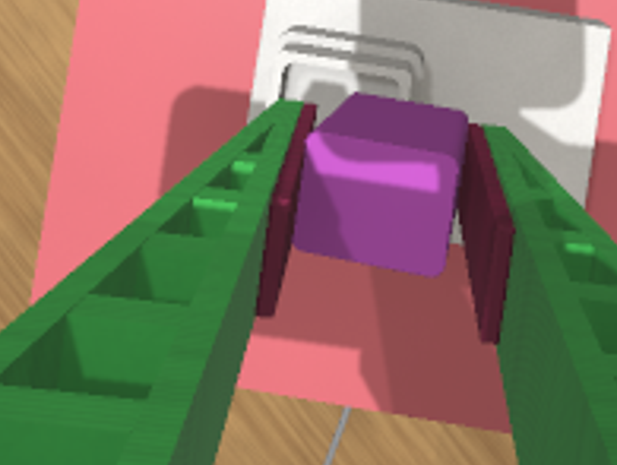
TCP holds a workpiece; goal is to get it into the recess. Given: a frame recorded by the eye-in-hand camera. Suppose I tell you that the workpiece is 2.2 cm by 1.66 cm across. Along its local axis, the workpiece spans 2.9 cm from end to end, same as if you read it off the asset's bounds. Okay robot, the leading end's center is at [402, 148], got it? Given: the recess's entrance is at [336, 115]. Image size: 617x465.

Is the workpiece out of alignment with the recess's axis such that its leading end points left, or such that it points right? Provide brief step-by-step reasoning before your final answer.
Leading end at [402, 148]
20 mm back along its center line: [384, 183]
If it were straight, that would be at [396, 193]
The difference has a component of 14.1 px left
At about 6.64 px/mm, that's 14.1 / 6.64 = 2.1 mm
Its tail end leans asin(2.1 / 20) = 6° that way, so its leading end points right
=> Right
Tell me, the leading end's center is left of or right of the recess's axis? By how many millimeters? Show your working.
Leading end at [402, 148], recess at [336, 115]
Gap along the axis ≈ 12.1 mm
Pushed straight in, it lands at [404, 126]
Its miss has a component of 69.4 px right
Scale that way ≈ 5.22 px/mm
Offset = 69.4 / 5.22 = 13.3 mm
=> 13.3 mm right
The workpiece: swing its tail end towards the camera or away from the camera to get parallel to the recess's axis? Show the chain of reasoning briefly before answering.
If it were straight, the workpiece would be seen about 19° from end-on
It's seen about 16° from end-on
Its tail end leans 19 - 16 = 3° towards the camera, so its leading end points away from the camera
=> Away
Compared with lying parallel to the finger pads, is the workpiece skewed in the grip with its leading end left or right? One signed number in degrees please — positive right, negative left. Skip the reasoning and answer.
+9
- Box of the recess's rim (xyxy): [270, 60, 402, 170]
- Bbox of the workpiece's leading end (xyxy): [334, 90, 470, 207]
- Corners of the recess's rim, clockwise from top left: [284, 60], [402, 79], [388, 170], [270, 150]
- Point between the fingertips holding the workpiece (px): [387, 155]
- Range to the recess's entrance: 15.9 cm
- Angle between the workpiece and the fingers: 11 degrees
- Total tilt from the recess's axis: 7 degrees
